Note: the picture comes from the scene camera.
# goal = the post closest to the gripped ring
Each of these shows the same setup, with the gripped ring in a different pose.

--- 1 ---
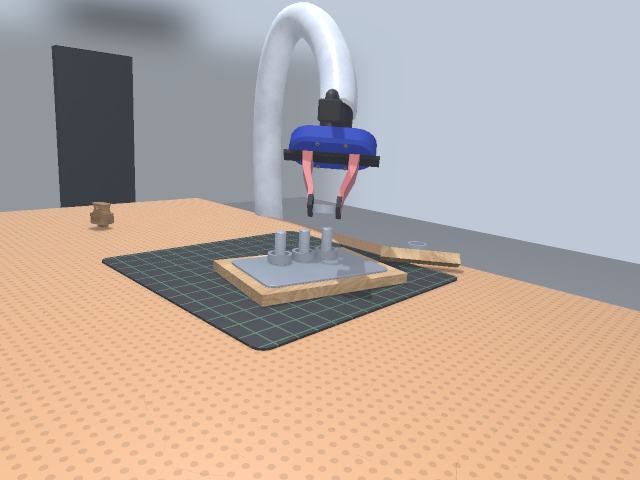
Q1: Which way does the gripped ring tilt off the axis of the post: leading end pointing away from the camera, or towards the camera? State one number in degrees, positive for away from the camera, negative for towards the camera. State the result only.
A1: -10
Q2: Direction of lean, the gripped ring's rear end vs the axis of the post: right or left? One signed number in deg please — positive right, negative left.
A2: 1
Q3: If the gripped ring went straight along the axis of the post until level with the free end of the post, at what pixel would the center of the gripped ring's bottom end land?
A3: (323, 227)

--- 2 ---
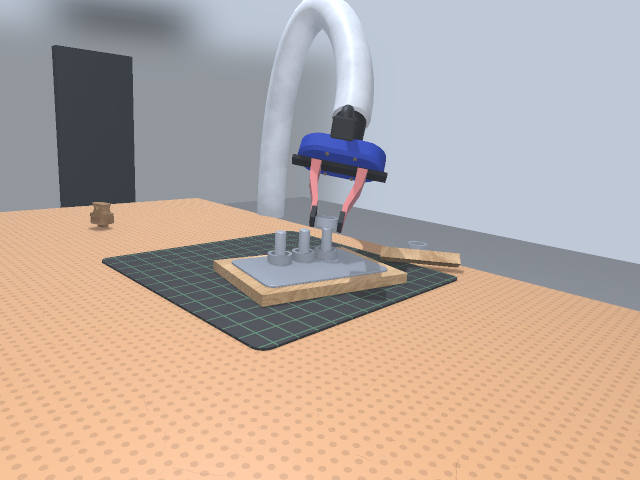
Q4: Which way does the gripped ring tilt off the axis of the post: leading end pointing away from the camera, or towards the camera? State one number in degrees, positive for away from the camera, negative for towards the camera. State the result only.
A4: -1
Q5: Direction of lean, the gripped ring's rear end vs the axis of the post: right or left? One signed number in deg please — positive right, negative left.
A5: 3
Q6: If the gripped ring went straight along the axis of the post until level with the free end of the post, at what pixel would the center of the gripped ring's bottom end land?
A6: (325, 227)

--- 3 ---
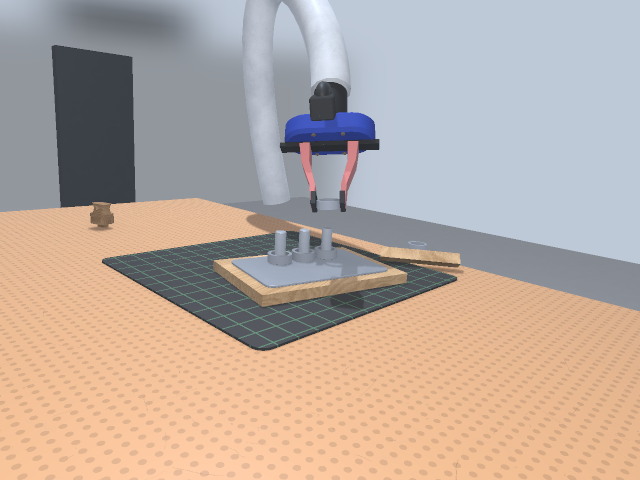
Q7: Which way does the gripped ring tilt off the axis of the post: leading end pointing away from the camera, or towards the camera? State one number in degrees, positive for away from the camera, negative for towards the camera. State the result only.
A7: 0
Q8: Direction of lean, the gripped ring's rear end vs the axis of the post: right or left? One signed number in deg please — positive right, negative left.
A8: -5
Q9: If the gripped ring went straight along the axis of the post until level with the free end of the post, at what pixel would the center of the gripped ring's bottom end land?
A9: (327, 228)

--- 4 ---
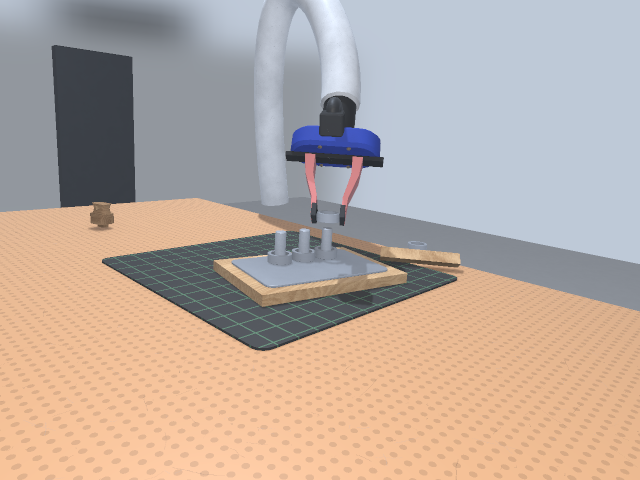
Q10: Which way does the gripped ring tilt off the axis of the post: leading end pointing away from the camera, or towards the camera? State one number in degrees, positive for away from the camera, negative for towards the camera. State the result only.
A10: 0
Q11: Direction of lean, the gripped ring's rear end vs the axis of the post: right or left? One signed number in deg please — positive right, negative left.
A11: 0
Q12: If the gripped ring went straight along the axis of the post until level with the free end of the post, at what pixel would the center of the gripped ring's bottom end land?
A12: (327, 227)

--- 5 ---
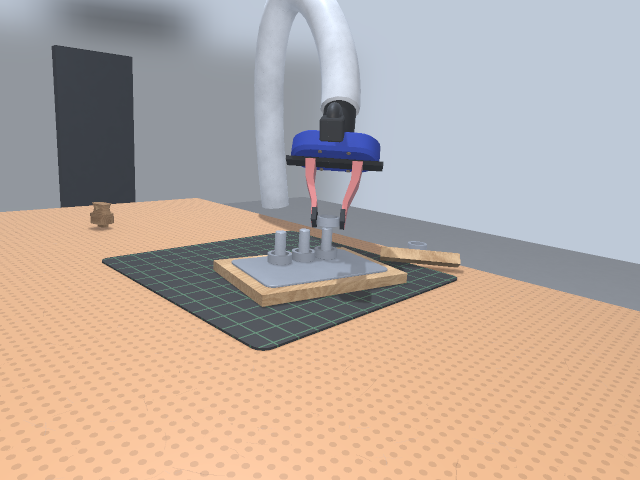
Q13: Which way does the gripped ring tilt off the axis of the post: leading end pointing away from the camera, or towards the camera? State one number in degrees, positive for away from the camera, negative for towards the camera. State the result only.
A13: 0
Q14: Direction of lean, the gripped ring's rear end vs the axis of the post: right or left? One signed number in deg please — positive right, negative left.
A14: 0
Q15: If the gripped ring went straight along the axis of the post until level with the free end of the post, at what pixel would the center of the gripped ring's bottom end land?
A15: (327, 227)

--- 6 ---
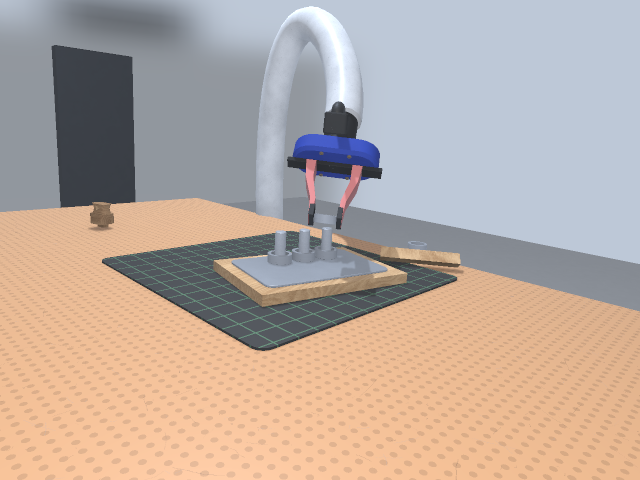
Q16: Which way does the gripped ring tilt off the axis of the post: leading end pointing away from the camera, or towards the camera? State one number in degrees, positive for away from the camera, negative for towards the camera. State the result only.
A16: -9
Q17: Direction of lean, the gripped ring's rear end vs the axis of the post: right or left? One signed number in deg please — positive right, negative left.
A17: 4
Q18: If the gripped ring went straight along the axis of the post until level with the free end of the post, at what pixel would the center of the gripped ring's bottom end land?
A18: (324, 227)
